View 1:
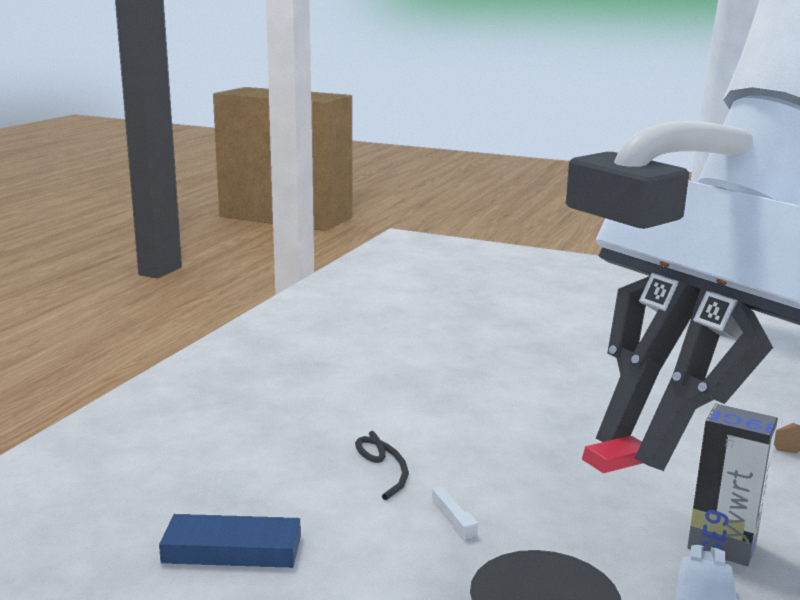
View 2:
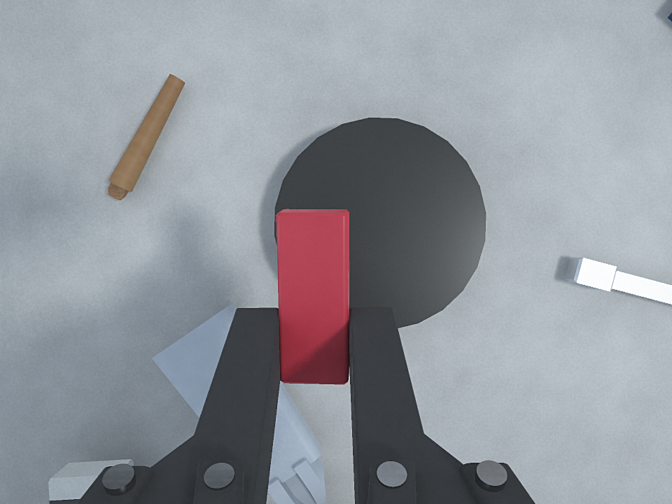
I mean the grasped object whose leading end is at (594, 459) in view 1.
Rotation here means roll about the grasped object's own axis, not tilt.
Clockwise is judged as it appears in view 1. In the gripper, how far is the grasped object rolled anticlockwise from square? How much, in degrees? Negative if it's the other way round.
-4
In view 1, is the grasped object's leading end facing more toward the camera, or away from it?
toward
